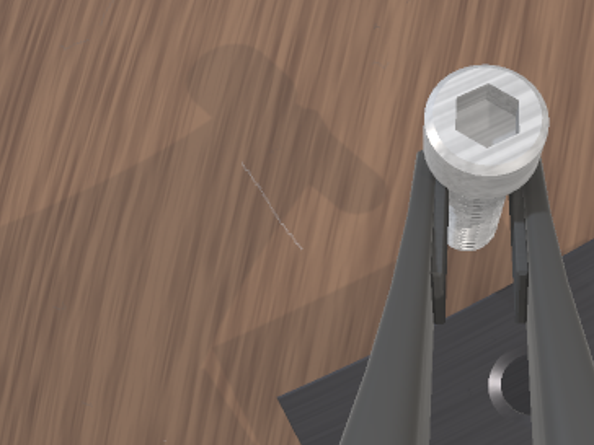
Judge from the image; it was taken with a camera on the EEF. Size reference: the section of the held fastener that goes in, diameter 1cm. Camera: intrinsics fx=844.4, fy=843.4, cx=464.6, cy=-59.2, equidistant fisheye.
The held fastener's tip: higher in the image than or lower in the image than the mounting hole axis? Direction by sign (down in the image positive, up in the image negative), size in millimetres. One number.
-28

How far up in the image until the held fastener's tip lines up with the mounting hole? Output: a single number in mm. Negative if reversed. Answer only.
-28

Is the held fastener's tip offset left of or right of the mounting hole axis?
Left

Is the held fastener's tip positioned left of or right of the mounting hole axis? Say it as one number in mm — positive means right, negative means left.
-11
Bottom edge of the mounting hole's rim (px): (533, 416)

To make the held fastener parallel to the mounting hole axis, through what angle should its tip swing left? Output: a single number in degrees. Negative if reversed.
-8
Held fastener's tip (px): (466, 224)

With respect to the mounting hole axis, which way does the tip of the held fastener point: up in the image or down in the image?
Down

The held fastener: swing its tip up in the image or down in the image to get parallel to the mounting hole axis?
Up

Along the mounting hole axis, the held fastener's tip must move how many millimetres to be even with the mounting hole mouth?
Can't tell exactly when looking along the axis: probably 0 to 8 mm. A look from the side would settle it.
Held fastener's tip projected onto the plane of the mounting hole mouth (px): (468, 226)
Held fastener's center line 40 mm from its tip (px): (486, 120)
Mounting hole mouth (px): (533, 385)
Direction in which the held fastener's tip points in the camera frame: [-0.06, 0.62, 0.78]
